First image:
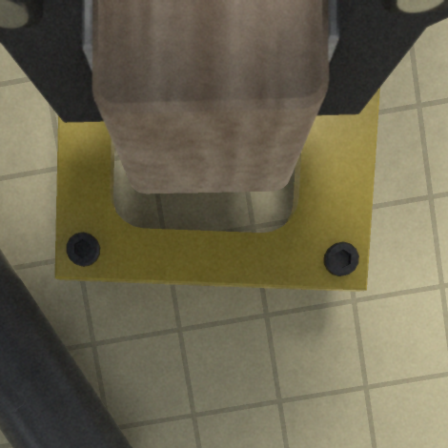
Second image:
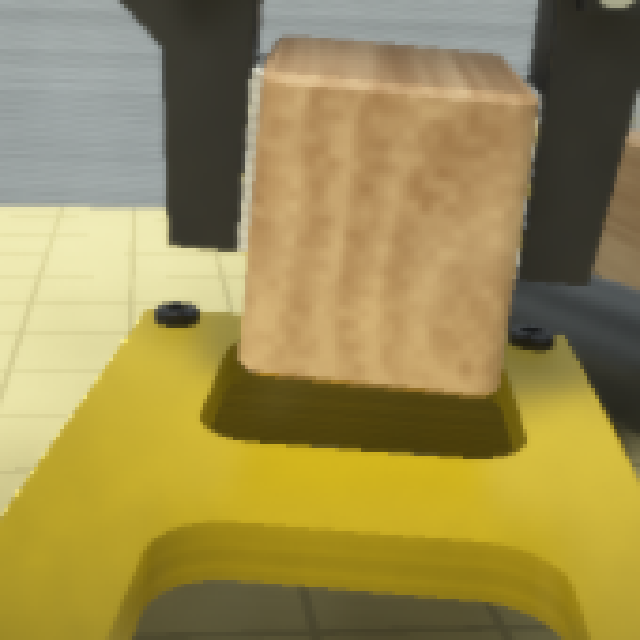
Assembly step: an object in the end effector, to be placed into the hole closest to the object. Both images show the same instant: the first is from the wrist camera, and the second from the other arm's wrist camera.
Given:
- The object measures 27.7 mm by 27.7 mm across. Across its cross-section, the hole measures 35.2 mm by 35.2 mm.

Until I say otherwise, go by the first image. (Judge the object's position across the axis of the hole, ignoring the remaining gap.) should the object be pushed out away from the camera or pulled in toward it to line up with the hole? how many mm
pulled in toward the camera, 1.2 mm

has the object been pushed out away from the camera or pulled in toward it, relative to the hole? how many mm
pushed out away from the camera, 1.2 mm

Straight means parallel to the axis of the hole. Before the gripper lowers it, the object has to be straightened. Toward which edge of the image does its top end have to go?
Right

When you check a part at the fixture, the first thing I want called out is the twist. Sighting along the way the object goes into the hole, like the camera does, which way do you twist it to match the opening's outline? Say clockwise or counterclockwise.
clockwise

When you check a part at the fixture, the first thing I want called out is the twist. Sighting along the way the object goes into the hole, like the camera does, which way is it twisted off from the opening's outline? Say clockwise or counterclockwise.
counterclockwise

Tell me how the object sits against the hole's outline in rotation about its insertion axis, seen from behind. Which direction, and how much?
Counterclockwise, 2.4 degrees

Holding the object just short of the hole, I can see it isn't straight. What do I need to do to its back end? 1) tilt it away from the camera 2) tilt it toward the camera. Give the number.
2

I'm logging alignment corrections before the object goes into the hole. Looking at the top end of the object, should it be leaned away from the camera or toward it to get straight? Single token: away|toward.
toward
